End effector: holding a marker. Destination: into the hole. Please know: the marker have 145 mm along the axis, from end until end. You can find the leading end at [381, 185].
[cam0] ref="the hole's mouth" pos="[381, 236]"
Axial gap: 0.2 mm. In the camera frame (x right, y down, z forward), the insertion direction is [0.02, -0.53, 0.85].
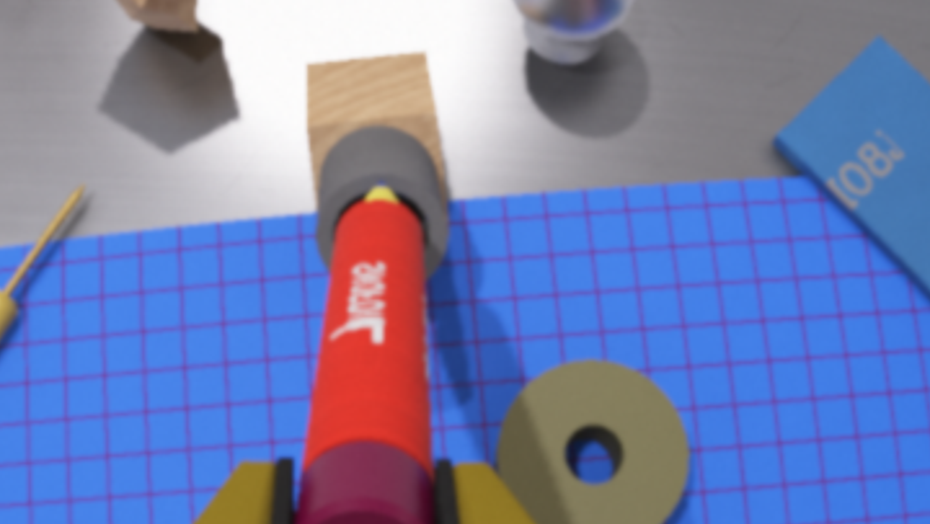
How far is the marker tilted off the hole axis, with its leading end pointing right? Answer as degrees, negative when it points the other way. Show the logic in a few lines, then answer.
Leading end at [381, 185]
50 mm back along its center line: [378, 265]
If it were straight, that would be at [388, 281]
The difference has a component of 9.3 px left
At about 5.79 px/mm, that's 9.3 / 5.79 = 1.6 mm
Its rear end leans asin(1.6 / 50) = 2° that way, so its leading end points right
Final answer: +2

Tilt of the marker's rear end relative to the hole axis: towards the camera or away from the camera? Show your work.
Leading end at [381, 185]
50 mm back along its center line: [378, 265]
If it were straight, that would be at [388, 281]
The difference has a component of 16.7 px towards the camera
At about 5.29 px/mm, that's 16.7 / 5.29 = 3.2 mm
Its rear end leans asin(3.2 / 50) = 4° that way, so its leading end points away from the camera
Final answer: Towards

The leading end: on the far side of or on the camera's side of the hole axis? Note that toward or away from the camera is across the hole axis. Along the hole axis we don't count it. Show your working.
Leading end at [381, 185], hole at [381, 236]
Gap along the axis ≈ 0.2 mm
Pushed straight in, it lands at [381, 185]
Its miss has a component of 50.7 px towards the camera
Scale that way ≈ 4.41 px/mm
Offset = 50.7 / 4.41 = 11.5 mm
Final answer: Camera's side
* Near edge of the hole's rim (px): [378, 191]
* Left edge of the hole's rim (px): [334, 239]
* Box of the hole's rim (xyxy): [333, 191, 429, 279]
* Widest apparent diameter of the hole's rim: 96 px
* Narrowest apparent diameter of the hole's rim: 88 px
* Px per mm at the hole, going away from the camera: 4.3
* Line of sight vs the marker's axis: 16 deg
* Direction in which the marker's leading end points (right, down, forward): [0.06, -0.48, 0.88]
